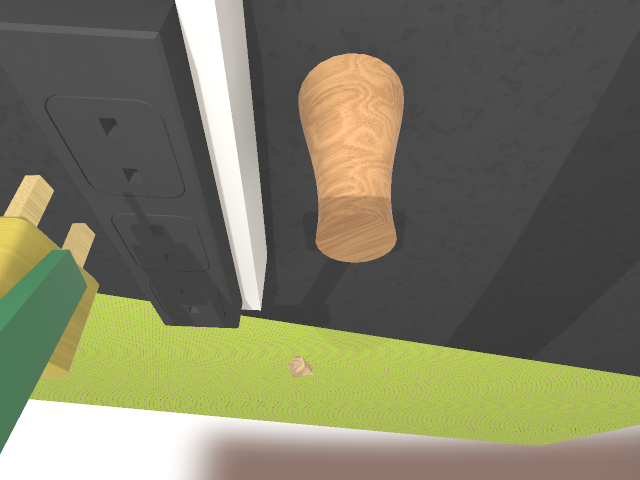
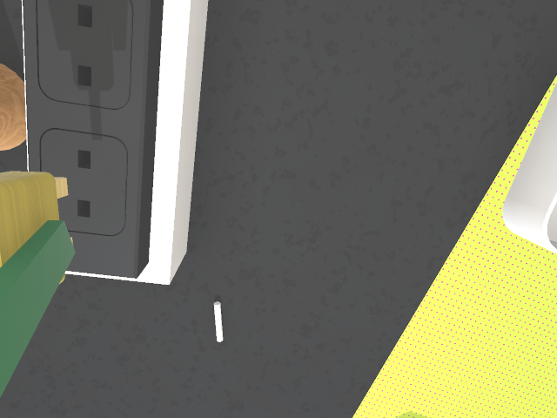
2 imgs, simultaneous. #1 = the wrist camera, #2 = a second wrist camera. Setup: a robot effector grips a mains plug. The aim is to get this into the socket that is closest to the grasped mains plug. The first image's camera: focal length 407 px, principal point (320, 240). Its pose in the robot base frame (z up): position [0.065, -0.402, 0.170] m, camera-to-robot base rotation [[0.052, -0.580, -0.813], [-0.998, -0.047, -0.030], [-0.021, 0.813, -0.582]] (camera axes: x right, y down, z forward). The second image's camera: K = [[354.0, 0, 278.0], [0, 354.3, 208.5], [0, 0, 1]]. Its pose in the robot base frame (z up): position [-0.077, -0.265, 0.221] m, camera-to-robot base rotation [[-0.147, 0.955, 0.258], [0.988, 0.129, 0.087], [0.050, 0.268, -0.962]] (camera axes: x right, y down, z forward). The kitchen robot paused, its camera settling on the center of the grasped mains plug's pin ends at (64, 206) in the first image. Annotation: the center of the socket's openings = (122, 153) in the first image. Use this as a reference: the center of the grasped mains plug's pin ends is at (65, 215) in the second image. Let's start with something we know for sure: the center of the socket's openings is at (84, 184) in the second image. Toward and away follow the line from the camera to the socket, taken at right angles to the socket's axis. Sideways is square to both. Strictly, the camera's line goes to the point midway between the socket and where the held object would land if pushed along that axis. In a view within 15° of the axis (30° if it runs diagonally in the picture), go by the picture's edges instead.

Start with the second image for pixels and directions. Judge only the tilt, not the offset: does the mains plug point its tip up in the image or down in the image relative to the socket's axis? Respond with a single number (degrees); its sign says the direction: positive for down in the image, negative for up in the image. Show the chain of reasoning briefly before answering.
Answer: Tip at (65, 215)
30 mm back along its center line: (7, 241)
If it were straight, that would be at (8, 246)
The difference has a component of 4.8 px up in the image
At about 3.73 px/mm, that's 4.8 / 3.73 = 1.3 mm
Its back end leans asin(1.3 / 30) = 2° that way, so its tip points down in the image
Answer: 2

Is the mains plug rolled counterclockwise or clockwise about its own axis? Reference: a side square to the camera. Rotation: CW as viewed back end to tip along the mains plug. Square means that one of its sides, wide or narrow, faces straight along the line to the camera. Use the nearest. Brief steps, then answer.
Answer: Across its tip, its midline runs from (61, 177) to (68, 252)
Square to the camera, that would run from (43, 180) to (85, 249)
So it's rolled about 26° clockwise
Answer: clockwise

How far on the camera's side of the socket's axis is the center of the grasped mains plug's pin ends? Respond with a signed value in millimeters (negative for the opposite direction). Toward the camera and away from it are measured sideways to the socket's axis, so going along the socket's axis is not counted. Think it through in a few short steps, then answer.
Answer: The second image: tip at (65, 215), socket at (84, 184)
The first image: tip at (64, 206), socket at (122, 153)
Let g be the gap along the axis, d the offset away from the second image's camera, and s the offset downward in the second image
s ≈ 7.7 mm
In the second image it looks 10.6 mm out along the axis: 0.47 g + 0.88 d - 0.04 s = 10.6
In the first image it looks 21.2 mm out along the axis: 0.75 g - 0.6 d - 0.27 s = 21.2
Solving: g = 28.7 mm, d = -2.9 mm
Answer: 2.9

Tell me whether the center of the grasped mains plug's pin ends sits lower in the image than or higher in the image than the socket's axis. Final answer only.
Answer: lower

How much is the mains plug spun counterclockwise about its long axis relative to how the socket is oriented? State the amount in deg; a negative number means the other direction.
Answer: 6

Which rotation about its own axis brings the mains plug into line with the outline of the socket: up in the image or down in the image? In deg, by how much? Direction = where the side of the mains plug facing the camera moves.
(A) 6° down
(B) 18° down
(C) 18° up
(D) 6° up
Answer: A
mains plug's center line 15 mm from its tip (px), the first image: (44, 250)
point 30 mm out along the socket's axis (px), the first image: (92, 221)
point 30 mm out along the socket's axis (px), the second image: (43, 201)
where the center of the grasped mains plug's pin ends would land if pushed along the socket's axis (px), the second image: (99, 197)
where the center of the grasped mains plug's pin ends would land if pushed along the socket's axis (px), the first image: (97, 141)

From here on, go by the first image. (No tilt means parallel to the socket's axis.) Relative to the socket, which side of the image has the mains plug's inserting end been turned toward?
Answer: Left

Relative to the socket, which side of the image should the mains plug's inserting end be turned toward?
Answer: Right
